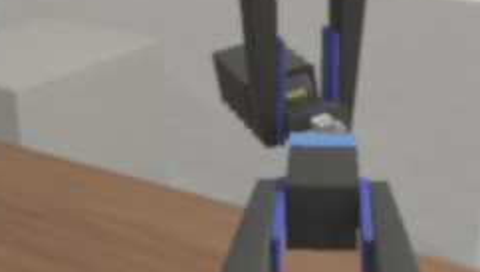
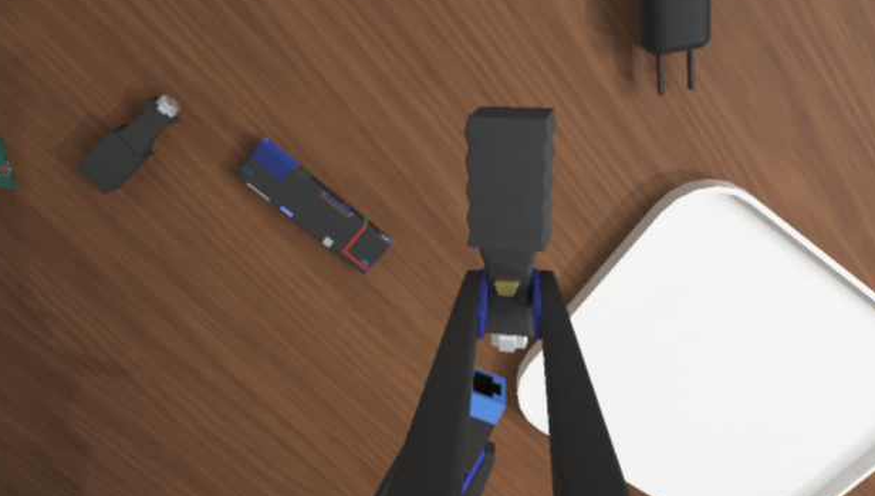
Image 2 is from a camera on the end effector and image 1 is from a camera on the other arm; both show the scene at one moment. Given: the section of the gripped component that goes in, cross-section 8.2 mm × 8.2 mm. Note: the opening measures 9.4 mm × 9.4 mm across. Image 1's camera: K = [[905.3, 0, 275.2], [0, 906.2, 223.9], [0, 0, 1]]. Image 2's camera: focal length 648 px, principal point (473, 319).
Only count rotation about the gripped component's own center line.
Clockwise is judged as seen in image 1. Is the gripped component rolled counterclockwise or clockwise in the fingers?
Counterclockwise

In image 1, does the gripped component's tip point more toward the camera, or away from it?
Toward
